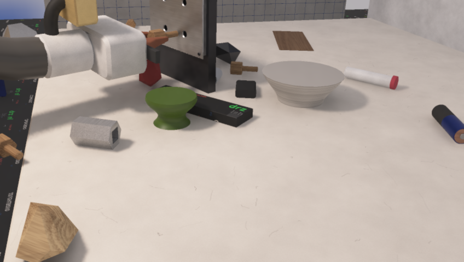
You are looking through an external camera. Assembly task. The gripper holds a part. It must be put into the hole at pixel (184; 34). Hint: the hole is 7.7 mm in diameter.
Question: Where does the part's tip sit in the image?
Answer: (177, 33)

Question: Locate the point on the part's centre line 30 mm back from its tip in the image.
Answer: (157, 37)

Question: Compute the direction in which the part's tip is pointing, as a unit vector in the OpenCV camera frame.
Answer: [0.74, -0.28, 0.61]

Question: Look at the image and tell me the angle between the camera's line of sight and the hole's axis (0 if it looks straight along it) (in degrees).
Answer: 54 deg

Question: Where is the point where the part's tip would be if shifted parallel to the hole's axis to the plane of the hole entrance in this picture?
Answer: (177, 33)

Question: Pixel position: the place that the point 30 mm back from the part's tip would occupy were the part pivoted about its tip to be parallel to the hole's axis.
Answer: (157, 36)

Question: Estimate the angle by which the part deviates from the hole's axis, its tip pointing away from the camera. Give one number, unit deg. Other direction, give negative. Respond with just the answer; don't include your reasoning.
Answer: -1

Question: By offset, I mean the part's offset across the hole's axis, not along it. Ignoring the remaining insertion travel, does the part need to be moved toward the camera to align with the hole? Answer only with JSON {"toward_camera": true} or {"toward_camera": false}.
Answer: {"toward_camera": true}

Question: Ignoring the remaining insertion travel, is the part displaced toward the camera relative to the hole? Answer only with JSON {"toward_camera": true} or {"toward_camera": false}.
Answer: {"toward_camera": false}

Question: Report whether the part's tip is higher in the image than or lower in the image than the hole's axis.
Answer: Higher

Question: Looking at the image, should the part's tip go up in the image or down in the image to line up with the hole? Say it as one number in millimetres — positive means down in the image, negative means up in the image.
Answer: 2.4
